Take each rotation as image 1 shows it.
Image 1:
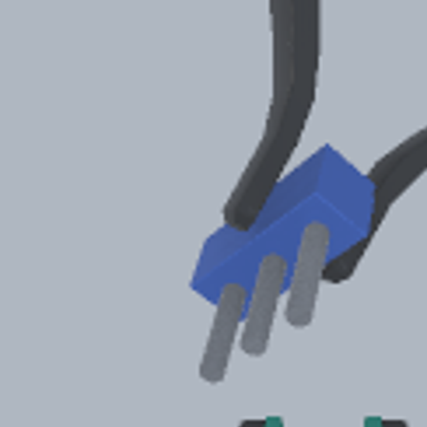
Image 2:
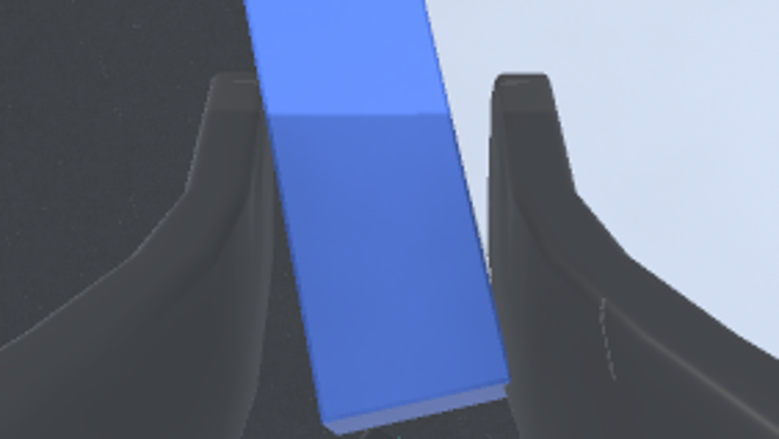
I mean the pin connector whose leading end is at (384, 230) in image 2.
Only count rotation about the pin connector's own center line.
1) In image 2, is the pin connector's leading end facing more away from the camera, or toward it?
away
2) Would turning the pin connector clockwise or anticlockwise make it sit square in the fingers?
anticlockwise
